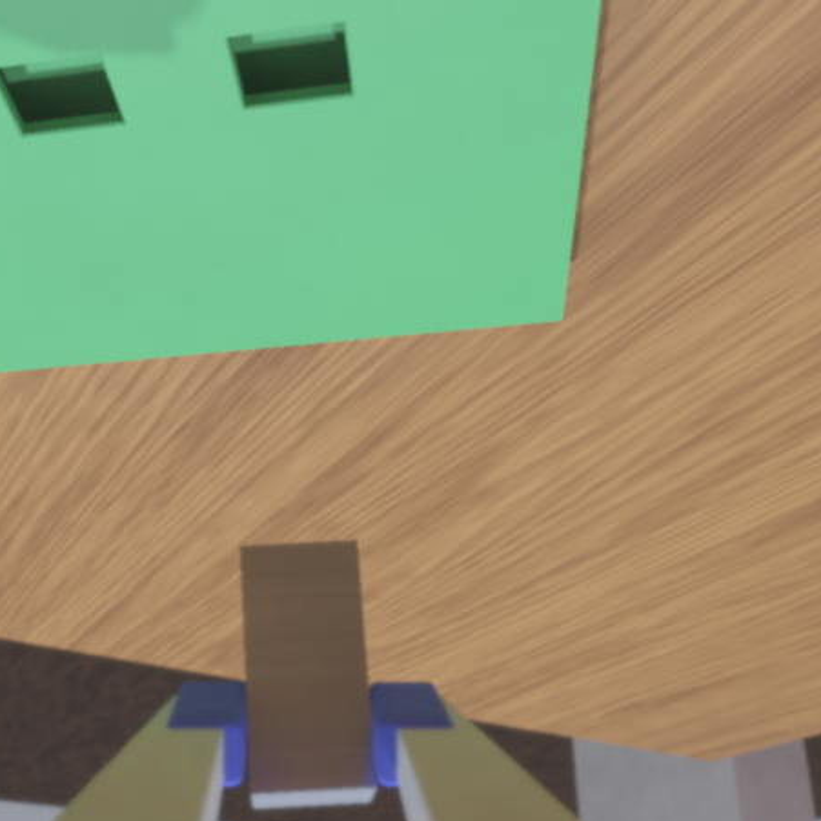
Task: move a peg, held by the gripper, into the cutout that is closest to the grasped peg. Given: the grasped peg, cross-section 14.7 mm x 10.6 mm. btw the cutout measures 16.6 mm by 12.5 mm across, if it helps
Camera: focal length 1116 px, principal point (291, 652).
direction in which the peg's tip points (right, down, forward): [-0.06, -0.96, 0.29]
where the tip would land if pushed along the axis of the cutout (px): (297, 102)
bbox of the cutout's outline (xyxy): [227, 23, 352, 108]
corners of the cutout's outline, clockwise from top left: (227, 39), (343, 23), (352, 94), (244, 108)
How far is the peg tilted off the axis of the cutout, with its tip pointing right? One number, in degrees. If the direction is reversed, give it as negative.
-3
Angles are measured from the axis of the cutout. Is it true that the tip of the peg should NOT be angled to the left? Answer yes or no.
yes
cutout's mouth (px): (291, 67)
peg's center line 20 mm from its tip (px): (307, 709)
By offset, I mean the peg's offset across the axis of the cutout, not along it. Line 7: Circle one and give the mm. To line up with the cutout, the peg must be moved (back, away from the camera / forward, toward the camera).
Forward, toward the camera, 6.3 mm
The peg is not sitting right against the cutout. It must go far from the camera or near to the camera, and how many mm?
Near to the camera, by 6.3 mm.
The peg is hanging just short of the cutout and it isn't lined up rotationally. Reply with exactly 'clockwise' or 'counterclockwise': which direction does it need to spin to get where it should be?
counterclockwise
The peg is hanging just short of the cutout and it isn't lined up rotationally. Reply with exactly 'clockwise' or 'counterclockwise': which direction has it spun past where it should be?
clockwise
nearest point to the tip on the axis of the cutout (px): (291, 537)
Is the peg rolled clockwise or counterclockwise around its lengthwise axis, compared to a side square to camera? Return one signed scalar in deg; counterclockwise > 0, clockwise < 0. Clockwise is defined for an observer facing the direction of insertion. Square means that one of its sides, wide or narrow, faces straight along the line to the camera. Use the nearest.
-2
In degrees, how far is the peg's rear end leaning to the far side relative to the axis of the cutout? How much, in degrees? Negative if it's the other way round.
3
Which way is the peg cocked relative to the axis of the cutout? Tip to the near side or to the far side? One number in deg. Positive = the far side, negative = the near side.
-3
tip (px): (298, 558)
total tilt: 4°
